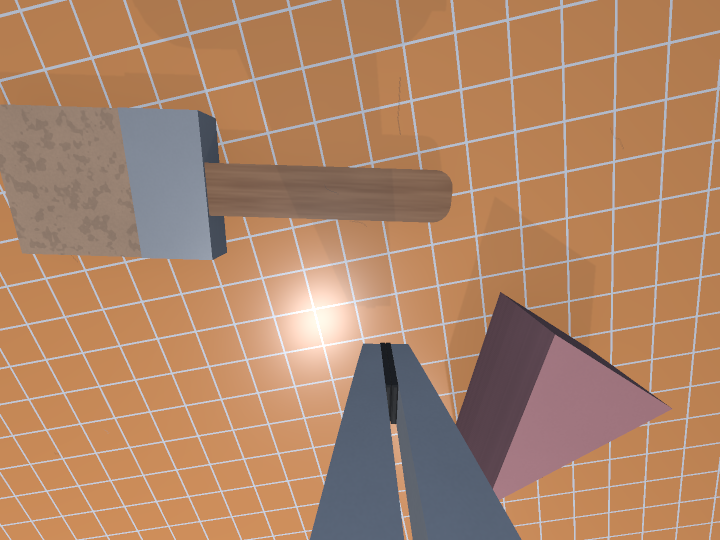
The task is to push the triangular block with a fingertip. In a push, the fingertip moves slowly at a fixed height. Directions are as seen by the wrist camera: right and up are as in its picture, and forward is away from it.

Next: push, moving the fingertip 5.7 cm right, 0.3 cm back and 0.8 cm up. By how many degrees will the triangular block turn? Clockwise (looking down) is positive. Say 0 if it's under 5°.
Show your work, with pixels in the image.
The push goes from (384, 358) to (537, 337).
In the image, it goes mostly right.
The center of mass is at (536, 385).
The push's line passes above the center of mass.
Pushing right, above the center of mass, turns it clockwise.
Answer: 34
